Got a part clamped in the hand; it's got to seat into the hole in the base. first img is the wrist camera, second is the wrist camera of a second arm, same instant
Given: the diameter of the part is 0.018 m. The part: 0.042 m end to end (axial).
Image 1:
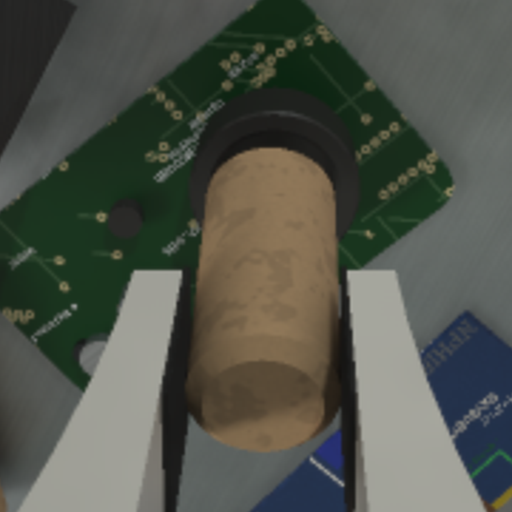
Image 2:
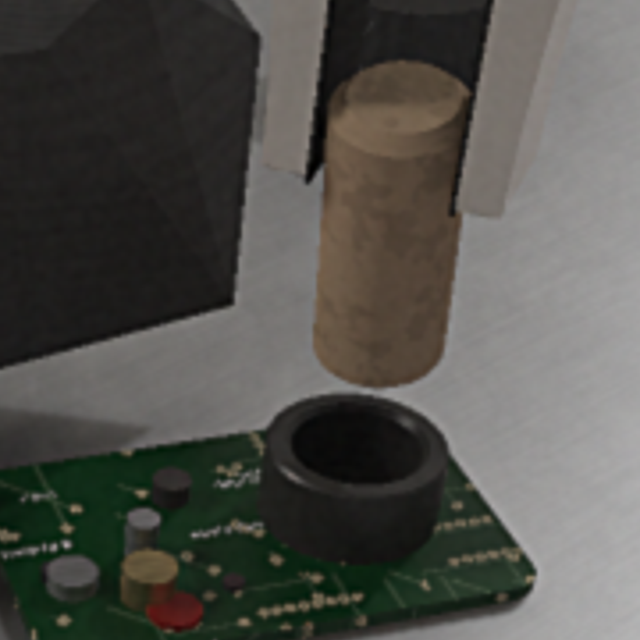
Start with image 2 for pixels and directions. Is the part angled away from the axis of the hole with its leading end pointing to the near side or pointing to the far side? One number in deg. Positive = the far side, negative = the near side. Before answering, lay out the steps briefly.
Leading end at [377, 352]
30 mm back along its center line: [395, 177]
If it were straight, that would be at [411, 152]
The difference has a component of 22.6 px to the near side
At about 3.73 px/mm, that's 22.6 / 3.73 = 6.1 mm
Its rear end leans asin(6.1 / 30) = 12° that way, so its leading end points to the far side
Answer: 12

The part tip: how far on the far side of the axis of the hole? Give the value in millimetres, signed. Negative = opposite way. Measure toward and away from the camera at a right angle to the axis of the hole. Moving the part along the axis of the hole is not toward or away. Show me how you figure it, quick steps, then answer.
Image 2: leading end at [377, 352], hole at [357, 442]
Image 1: leading end at [271, 193], hole at [274, 192]
Let g be the gap along the axis, d the offset away from image 2's camera, and s the offset to the right in image 2
s ≈ 0.7 mm
In image 2 it looks 12.5 mm out along the axis: 0.83 g + 0.56 d = 12.5
In image 1 it looks 0.2 mm out along the axis: 0.39 g - 0.89 d - 0.22 s = 0.2
Solving: g = 11.8 mm, d = 4.8 mm
Answer: 4.8

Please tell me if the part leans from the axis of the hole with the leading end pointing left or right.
right

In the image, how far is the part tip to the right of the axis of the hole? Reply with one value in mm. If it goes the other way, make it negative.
0.7
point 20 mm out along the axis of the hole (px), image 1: [272, 249]
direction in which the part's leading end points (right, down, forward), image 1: [-0.01, -0.50, 0.87]
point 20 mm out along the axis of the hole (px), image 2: [378, 318]
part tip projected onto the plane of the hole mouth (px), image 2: [365, 424]
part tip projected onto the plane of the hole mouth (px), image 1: [272, 162]
